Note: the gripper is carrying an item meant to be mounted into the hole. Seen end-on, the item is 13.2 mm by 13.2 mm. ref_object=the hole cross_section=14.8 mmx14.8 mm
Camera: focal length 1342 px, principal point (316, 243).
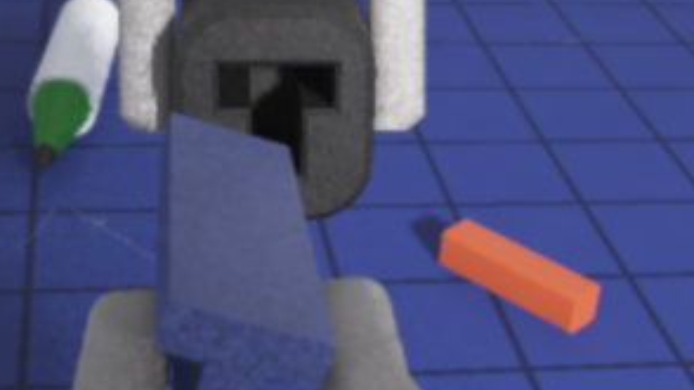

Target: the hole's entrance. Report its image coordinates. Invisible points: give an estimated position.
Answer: (276, 122)
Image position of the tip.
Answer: (212, 184)
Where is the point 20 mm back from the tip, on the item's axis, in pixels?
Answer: (217, 257)
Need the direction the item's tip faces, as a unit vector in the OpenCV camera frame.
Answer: [-0.10, -0.39, 0.92]
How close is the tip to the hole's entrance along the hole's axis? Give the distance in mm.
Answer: 25.6 mm
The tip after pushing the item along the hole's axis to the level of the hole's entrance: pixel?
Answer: (215, 111)
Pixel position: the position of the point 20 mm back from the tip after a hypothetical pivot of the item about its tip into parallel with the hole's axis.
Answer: (208, 259)
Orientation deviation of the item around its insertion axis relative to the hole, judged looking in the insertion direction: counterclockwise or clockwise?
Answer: clockwise
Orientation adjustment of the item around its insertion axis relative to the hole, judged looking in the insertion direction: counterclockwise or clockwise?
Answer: counterclockwise
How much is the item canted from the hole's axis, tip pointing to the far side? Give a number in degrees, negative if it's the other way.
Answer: 1
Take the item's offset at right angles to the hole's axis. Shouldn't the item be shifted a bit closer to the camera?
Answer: No
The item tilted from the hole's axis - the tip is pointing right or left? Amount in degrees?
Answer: 2° left
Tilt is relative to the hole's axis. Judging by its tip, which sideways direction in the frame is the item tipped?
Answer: Left
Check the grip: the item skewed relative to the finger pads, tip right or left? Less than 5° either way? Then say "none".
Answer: none
